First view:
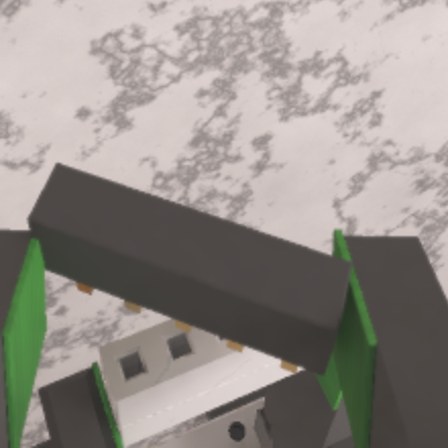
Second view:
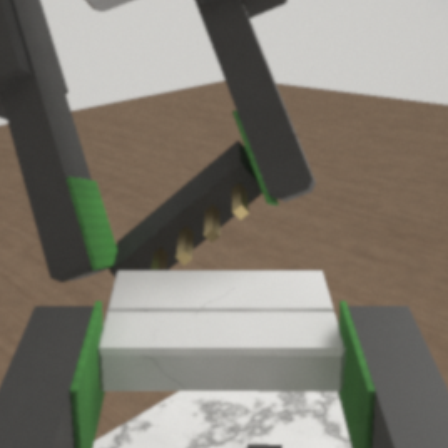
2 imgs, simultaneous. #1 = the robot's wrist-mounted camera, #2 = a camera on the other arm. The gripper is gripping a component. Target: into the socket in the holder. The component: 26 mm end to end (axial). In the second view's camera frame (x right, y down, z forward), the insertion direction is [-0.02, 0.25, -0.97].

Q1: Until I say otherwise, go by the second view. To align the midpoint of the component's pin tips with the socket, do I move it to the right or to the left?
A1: right
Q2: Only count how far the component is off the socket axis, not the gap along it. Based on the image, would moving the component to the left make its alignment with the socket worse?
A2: Yes
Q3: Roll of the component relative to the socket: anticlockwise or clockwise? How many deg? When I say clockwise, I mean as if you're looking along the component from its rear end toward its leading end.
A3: clockwise, 42°
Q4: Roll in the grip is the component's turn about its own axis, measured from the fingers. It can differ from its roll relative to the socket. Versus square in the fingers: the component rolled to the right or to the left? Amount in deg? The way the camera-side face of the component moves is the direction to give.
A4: left, 19°
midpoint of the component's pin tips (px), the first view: (185, 322)
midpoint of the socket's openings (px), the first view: (225, 325)
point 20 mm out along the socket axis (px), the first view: (230, 270)
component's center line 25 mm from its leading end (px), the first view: (185, 244)
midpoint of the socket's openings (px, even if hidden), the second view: (219, 289)
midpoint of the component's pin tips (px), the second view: (184, 258)
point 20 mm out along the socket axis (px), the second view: (218, 239)
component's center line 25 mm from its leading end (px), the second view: (188, 205)
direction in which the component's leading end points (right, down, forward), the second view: [-0.02, 0.25, -0.97]
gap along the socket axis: 10.2 mm
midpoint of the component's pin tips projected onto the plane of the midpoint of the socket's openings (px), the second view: (182, 285)
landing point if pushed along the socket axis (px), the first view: (184, 348)
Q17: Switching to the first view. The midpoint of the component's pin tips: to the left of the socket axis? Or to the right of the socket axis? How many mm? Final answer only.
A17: left, 6.2 mm
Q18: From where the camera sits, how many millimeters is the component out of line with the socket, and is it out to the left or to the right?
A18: 6.2 mm, to the left
